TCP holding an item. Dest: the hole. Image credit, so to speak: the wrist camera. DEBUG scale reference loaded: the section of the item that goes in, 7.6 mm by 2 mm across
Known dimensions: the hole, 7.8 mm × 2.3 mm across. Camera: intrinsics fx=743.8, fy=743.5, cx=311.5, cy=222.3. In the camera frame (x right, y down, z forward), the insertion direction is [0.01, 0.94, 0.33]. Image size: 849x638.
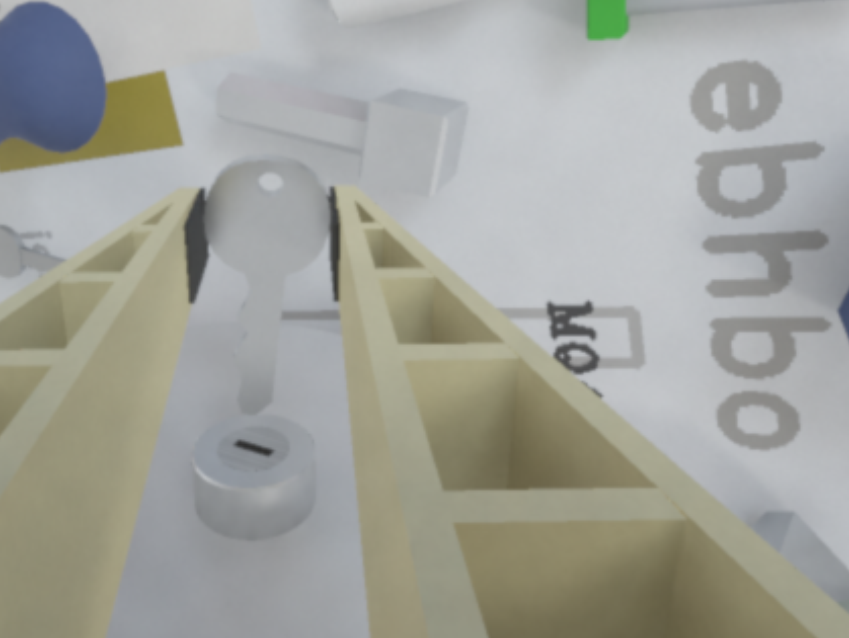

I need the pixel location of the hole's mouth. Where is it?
[253, 448]
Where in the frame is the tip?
[249, 411]
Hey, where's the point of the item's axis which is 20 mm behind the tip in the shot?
[258, 313]
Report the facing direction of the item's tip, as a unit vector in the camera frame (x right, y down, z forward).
[-0.11, 0.92, 0.38]
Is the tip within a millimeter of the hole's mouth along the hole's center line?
no
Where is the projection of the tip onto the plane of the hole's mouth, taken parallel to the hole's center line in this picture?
[251, 458]
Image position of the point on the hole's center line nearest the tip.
[251, 401]
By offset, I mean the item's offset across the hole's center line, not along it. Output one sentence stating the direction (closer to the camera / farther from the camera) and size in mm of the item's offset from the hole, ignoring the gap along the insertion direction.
The item is 3.1 mm closer to the camera.
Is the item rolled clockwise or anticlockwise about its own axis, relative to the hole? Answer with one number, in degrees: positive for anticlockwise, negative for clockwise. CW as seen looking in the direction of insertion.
26.8
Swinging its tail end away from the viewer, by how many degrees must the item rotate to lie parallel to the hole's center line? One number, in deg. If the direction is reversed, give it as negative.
3.6
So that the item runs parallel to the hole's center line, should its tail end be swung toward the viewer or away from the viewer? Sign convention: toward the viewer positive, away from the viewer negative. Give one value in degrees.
-3.6
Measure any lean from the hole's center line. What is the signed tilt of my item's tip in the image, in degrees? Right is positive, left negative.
-6.3°
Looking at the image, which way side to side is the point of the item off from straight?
Left
